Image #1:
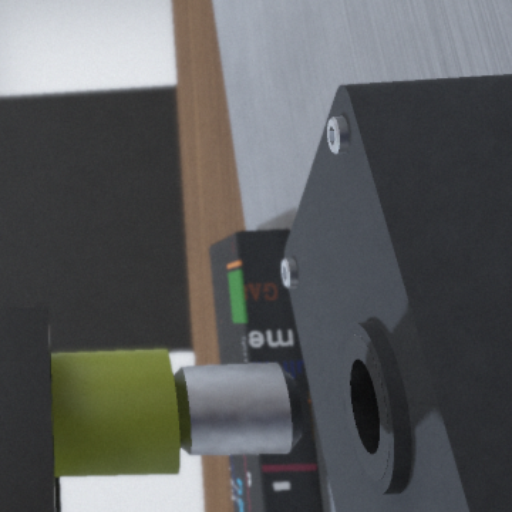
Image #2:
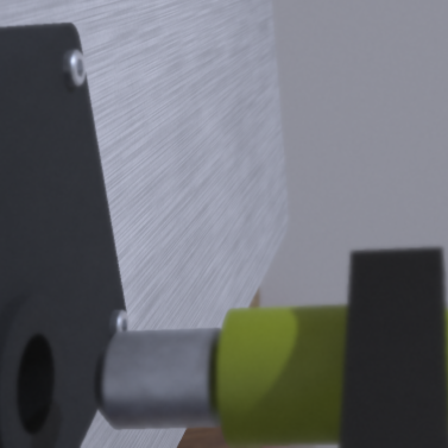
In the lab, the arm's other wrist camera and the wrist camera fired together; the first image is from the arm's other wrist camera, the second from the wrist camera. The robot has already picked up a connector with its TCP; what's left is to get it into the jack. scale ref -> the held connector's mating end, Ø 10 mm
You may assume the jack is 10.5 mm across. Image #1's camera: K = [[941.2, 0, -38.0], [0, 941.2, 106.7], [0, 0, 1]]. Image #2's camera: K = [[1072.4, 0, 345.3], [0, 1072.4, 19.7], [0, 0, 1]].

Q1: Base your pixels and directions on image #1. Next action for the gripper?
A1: It's lined up and straight, so guide it straight in.
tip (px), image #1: (294, 407)
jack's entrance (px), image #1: (364, 406)
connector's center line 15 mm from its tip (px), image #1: (163, 410)
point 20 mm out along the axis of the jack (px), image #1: (187, 411)
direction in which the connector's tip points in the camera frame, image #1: [0.99, -0.06, -0.10]
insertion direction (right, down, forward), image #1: [0.99, -0.06, -0.10]
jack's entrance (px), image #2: (35, 383)
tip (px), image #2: (105, 380)
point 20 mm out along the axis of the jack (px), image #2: (215, 378)
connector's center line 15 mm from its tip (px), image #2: (241, 376)
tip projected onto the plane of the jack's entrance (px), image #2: (36, 382)
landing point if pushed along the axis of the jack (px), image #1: (364, 405)
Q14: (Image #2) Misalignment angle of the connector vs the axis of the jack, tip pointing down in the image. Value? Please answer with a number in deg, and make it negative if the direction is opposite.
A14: 0
